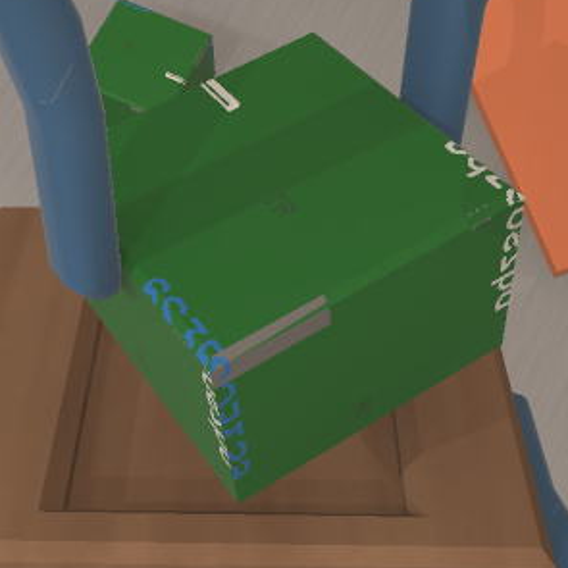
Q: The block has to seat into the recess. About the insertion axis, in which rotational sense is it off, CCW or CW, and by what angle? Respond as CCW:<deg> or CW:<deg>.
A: CCW:33
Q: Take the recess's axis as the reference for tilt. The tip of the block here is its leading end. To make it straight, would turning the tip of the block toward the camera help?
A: Yes
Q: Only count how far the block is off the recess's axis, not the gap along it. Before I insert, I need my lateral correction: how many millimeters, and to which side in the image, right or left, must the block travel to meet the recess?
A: 5 mm, left
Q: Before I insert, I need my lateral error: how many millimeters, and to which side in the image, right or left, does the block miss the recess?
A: 5 mm, right
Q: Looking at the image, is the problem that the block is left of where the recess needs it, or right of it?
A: It's right of it.
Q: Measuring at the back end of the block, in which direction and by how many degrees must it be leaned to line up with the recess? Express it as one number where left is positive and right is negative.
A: -6°
